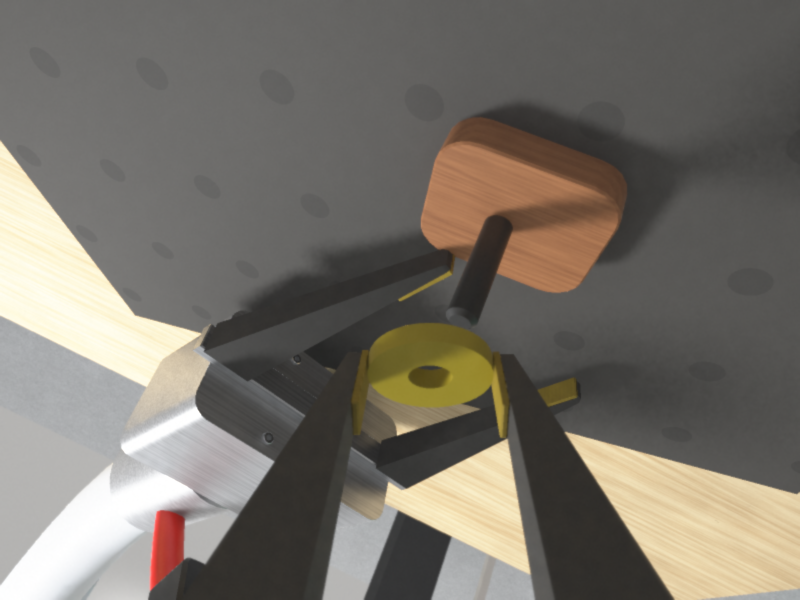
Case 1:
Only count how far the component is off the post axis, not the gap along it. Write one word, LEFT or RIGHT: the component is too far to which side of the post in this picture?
LEFT
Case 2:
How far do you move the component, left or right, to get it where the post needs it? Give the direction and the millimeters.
3.3 mm right
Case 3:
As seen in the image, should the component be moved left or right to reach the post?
Right
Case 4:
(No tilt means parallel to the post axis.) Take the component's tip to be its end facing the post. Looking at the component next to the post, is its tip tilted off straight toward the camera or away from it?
Its tip is tilted off away from the camera.
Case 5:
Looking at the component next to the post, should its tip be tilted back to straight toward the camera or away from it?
Its tip should be tilted back toward the camera.
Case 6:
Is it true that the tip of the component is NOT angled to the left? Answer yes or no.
no
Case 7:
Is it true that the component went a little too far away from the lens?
No
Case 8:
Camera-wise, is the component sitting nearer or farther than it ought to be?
nearer
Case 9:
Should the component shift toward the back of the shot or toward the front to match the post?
Toward the back
